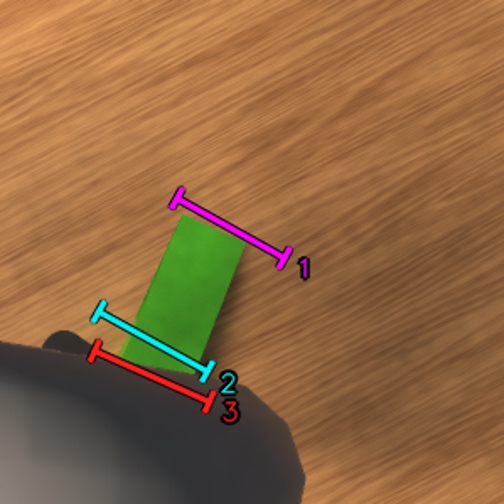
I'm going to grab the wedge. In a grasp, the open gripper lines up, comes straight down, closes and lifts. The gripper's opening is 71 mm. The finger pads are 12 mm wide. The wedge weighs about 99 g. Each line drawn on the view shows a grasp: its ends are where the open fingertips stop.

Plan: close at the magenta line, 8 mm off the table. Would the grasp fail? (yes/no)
yes
